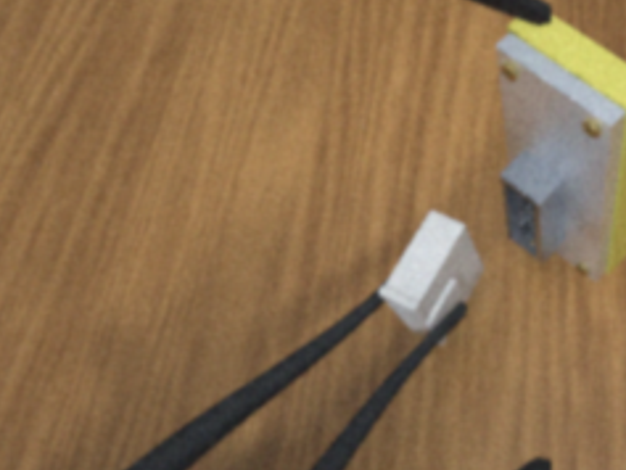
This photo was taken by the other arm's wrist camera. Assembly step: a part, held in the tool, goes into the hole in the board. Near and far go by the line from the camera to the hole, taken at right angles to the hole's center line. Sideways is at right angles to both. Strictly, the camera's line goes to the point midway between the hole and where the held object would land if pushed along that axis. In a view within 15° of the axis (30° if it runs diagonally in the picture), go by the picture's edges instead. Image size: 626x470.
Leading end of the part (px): (460, 240)
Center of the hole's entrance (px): (521, 222)
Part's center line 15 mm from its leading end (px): (434, 283)
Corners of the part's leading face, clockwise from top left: (431, 209), (465, 224), (484, 268), (455, 254)
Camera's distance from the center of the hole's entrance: 24.9 cm
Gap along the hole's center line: 18.7 mm
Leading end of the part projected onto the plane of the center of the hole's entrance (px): (502, 199)
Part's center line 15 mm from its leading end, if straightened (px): (424, 275)
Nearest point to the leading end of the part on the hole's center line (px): (480, 263)
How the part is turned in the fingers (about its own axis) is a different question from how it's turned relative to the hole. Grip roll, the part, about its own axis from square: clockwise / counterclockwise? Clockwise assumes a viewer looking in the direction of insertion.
Counterclockwise
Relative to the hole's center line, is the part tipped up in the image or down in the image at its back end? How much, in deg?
15° down
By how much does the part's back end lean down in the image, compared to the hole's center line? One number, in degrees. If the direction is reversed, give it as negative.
+15
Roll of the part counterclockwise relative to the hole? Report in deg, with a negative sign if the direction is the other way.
0
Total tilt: 15°
